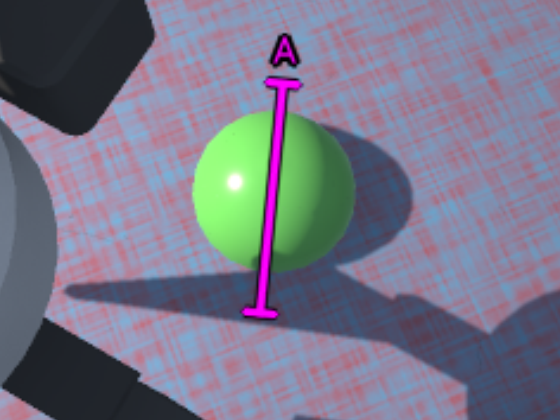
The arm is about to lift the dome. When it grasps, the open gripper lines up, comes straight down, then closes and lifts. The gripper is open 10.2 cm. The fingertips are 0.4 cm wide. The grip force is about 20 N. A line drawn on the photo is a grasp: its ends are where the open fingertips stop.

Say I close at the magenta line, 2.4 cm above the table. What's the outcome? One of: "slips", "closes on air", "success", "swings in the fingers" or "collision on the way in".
slips
